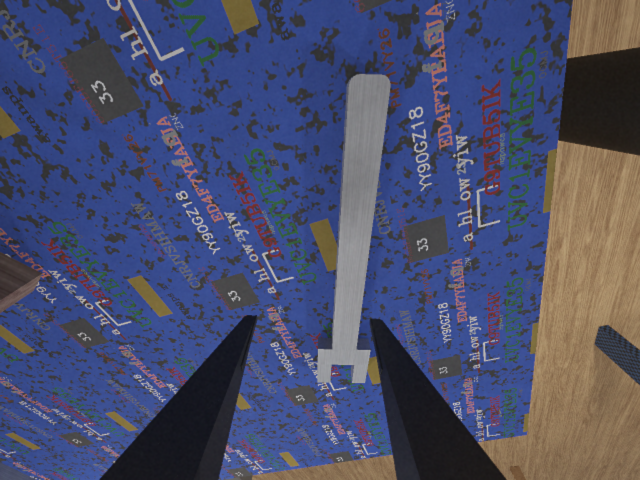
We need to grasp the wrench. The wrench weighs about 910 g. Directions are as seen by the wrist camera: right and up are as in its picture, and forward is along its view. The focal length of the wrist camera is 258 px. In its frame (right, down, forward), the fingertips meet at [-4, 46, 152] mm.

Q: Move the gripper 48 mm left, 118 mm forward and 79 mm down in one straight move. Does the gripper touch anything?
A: No

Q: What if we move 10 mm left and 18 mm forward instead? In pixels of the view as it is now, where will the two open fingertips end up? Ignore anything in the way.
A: [248, 309] and [349, 312]

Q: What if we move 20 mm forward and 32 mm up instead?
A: [264, 260] and [363, 263]

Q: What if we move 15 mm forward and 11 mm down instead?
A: [263, 327] and [365, 329]

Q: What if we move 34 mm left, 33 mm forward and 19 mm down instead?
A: [220, 329] and [312, 332]

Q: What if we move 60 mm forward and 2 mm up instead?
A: [275, 292] and [355, 294]

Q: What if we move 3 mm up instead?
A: [257, 312] and [369, 315]
